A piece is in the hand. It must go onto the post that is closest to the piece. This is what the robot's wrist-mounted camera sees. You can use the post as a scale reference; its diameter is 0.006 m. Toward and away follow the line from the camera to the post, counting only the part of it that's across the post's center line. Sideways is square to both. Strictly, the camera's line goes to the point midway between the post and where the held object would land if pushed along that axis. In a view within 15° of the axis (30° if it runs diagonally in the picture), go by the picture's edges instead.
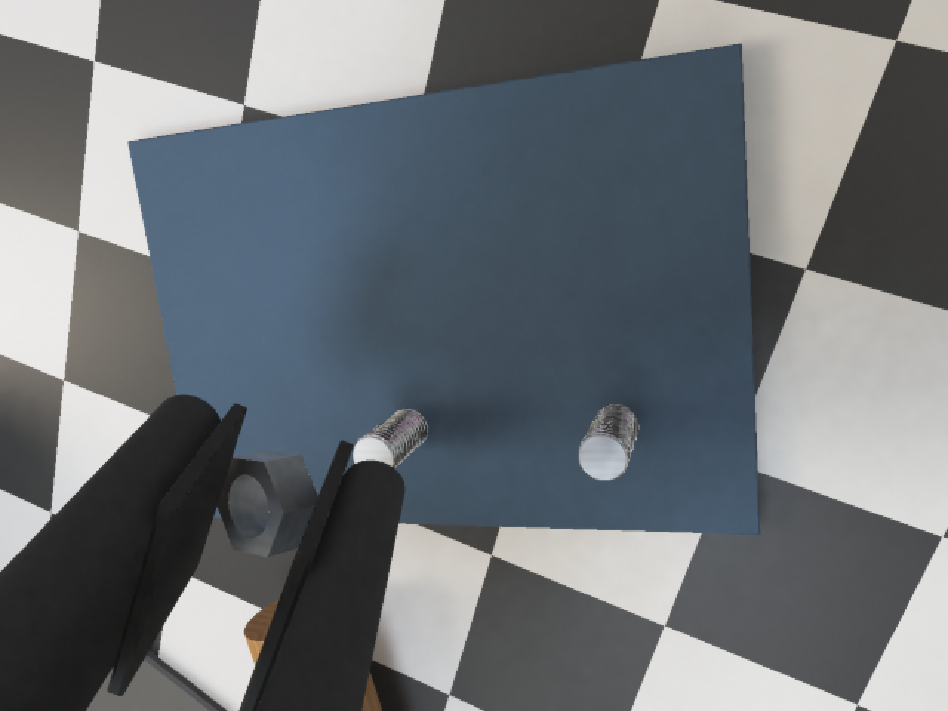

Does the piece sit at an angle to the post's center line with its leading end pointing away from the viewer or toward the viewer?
toward
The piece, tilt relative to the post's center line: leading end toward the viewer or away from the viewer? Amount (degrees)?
toward, 10°
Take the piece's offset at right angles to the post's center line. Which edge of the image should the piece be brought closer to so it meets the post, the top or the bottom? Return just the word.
bottom
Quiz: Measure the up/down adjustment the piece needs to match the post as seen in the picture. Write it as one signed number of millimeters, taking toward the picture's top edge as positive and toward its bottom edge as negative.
-2.5 mm
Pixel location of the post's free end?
(372, 457)
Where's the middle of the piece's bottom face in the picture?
(287, 496)
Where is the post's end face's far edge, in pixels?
(357, 469)
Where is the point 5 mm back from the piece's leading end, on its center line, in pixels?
(248, 506)
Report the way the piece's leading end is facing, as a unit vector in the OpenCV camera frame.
[0.59, -0.05, 0.80]
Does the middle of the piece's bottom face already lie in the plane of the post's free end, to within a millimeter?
no
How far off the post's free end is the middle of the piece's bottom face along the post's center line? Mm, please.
18.4 mm
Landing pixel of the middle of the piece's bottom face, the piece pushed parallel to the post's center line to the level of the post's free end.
(362, 440)
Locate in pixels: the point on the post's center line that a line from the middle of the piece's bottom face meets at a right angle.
(299, 517)
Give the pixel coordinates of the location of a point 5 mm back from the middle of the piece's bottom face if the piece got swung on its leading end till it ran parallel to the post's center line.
(261, 516)
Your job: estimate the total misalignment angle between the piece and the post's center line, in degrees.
21°
